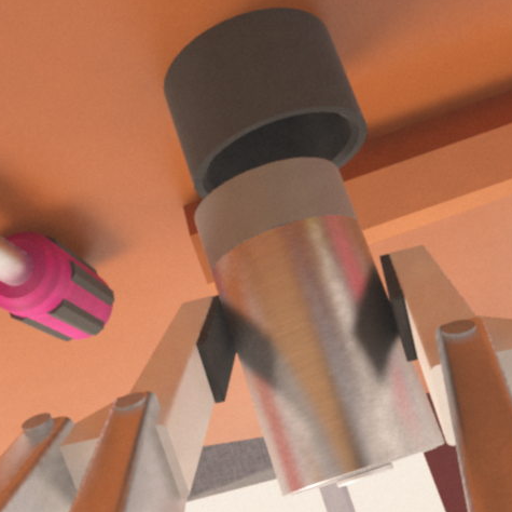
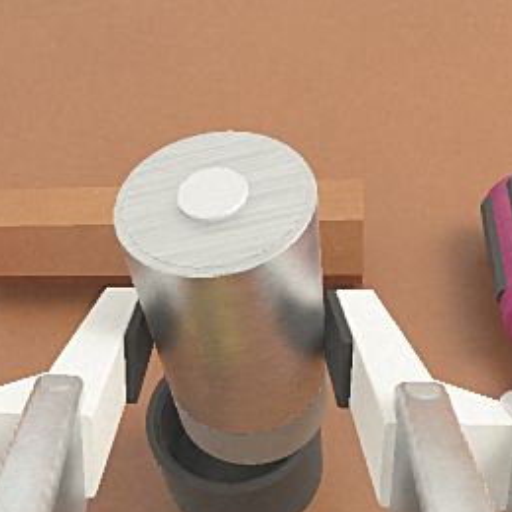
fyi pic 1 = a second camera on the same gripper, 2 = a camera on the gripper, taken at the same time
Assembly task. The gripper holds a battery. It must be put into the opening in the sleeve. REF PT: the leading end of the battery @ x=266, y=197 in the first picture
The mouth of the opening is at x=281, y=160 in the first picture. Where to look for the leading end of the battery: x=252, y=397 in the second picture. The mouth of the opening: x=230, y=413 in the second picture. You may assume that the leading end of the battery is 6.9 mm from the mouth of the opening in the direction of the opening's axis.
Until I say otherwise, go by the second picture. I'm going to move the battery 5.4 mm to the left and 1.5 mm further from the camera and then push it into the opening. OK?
Yes. It's already straight, so go ahead.
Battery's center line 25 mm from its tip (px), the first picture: x=303, y=302
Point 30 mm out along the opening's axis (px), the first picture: x=326, y=284
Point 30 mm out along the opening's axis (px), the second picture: x=212, y=336
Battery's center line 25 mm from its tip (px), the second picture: x=239, y=330
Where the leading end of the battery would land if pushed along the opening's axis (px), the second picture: x=255, y=413
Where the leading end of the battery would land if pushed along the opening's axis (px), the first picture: x=257, y=169
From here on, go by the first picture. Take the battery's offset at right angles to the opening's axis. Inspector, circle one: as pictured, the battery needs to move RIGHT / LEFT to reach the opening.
Right
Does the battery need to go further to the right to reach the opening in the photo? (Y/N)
Y
